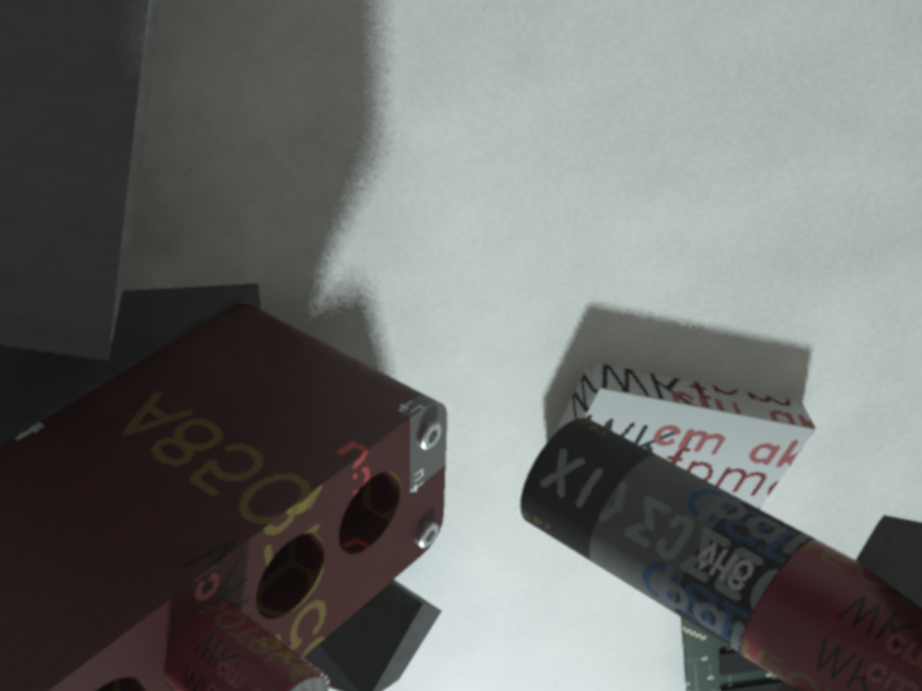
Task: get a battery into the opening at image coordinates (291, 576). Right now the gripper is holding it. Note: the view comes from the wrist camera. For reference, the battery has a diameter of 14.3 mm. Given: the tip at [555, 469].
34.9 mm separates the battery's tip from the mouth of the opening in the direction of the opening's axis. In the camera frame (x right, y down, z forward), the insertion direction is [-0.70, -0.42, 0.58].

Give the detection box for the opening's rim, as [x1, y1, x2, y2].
[255, 532, 324, 619]
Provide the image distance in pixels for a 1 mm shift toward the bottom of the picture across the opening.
6.7
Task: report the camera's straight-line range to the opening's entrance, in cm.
17.5 cm
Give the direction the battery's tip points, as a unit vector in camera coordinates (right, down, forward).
[-0.67, -0.45, 0.59]
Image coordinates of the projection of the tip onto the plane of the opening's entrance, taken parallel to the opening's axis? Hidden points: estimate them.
[340, 357]
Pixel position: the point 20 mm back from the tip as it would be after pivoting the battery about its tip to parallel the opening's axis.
[710, 549]
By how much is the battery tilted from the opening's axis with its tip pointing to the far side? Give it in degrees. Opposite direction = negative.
1
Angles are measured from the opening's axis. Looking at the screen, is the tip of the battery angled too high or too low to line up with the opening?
Too high
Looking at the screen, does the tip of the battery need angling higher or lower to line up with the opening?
Lower
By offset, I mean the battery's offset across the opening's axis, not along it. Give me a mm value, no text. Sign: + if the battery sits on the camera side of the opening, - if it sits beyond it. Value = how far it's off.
19
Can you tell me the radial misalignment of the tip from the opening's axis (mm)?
36
